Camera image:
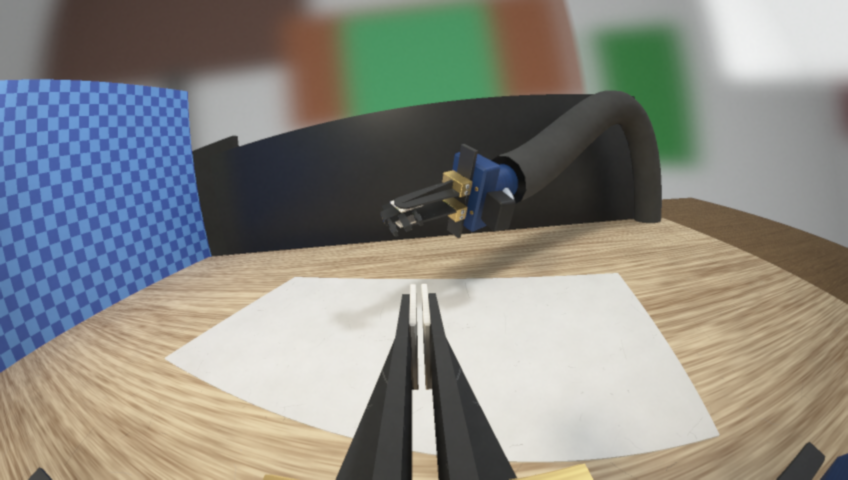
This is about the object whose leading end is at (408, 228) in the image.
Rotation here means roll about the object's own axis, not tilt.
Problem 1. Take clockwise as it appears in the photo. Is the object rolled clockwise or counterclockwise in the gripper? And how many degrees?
counterclockwise, 19°
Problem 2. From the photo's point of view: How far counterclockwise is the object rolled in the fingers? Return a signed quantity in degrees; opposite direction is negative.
19
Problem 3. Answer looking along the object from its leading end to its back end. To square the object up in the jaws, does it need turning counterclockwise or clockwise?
clockwise
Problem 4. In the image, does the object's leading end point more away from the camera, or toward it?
toward
